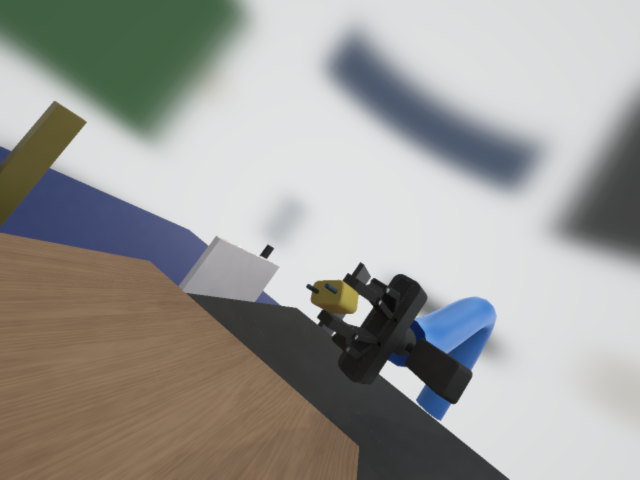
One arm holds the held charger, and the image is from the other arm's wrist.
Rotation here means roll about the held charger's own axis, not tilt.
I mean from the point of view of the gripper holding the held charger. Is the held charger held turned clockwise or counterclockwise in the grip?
clockwise
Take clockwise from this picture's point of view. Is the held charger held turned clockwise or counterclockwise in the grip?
counterclockwise
